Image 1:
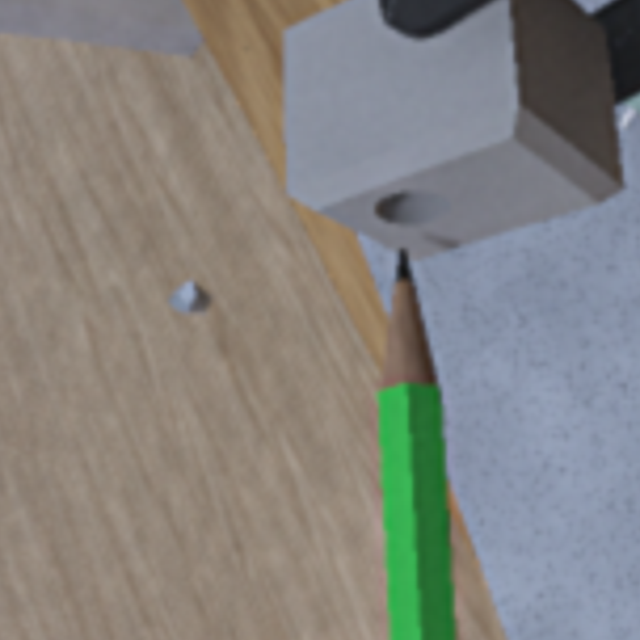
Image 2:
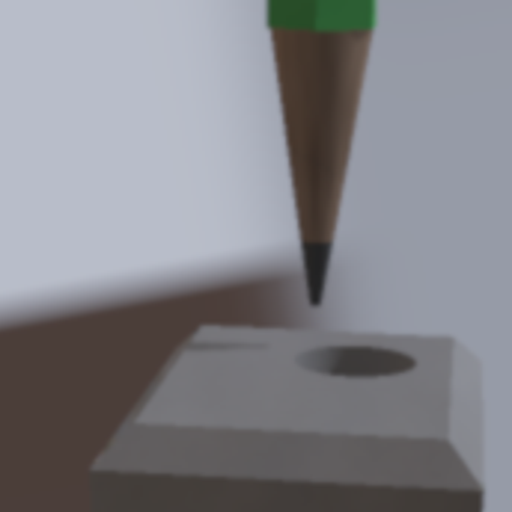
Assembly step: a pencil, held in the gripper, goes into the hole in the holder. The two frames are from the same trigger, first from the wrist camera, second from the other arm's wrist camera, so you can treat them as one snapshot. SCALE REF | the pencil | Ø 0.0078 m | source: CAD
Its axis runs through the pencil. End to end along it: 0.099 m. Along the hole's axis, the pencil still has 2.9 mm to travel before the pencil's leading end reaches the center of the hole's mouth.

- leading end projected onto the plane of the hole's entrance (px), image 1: (401, 227)
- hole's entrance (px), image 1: (412, 208)
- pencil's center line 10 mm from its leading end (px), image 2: (318, 154)
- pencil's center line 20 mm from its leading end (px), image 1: (411, 413)
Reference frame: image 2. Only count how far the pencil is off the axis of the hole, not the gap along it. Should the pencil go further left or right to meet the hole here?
right
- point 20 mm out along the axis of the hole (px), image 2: (367, 42)
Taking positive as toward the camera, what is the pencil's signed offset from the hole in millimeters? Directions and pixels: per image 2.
-4.0 mm
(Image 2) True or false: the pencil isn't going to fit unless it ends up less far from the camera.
True
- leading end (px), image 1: (402, 249)
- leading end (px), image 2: (315, 305)
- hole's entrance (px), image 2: (355, 360)
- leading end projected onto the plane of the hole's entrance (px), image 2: (314, 345)
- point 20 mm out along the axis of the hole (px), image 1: (420, 373)
